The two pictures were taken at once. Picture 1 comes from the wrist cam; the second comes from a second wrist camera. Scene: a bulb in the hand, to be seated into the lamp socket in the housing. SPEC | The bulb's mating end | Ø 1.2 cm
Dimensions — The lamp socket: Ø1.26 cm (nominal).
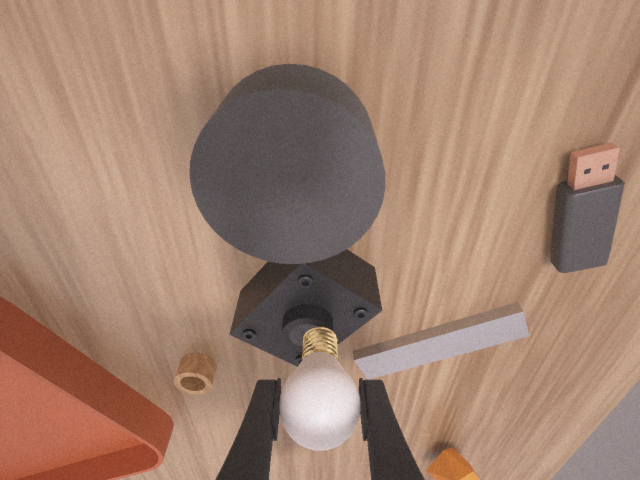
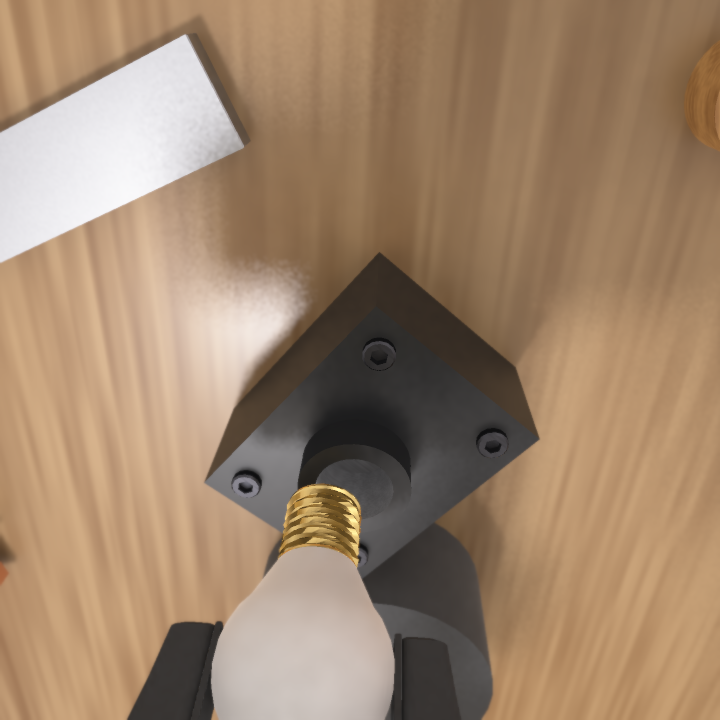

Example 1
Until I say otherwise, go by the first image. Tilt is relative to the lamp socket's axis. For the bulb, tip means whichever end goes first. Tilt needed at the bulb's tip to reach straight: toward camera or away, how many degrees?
Toward, 8°
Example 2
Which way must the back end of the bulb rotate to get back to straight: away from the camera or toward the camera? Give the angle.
Away from the camera, 8°
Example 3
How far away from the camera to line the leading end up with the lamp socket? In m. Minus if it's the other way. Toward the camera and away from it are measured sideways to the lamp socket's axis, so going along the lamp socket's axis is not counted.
0.0018
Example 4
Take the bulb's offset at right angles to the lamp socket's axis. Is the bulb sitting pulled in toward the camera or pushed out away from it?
Pulled in toward the camera, 1.8 mm.
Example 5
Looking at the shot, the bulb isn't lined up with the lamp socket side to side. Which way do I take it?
Left
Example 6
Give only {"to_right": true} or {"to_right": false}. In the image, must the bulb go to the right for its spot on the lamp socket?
{"to_right": false}
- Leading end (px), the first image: (319, 338)
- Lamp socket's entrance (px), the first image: (307, 336)
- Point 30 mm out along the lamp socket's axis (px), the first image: (303, 419)
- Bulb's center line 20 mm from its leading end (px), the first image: (319, 386)
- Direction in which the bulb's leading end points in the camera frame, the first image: [0.00, -0.48, 0.88]
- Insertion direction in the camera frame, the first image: [0.01, -0.60, 0.80]
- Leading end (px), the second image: (325, 506)
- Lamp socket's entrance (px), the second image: (354, 490)
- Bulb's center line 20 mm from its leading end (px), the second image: (309, 624)
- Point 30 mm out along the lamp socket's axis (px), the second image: (340, 658)
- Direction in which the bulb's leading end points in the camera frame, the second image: [0.06, -0.59, 0.80]
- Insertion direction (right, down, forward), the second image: [0.05, -0.48, 0.88]
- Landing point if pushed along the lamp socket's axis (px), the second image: (326, 496)
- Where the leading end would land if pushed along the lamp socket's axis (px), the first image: (320, 333)
